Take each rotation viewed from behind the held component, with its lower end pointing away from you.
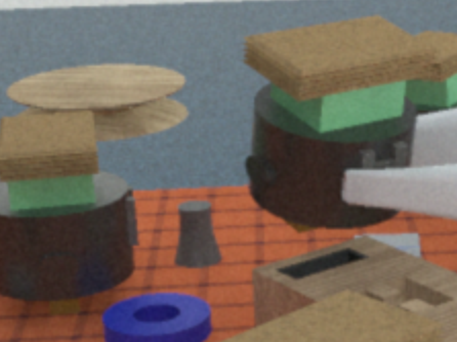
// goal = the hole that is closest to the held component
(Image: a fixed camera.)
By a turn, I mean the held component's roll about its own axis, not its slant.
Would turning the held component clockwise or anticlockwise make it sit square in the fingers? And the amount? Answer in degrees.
22 degrees clockwise

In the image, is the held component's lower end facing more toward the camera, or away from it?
away
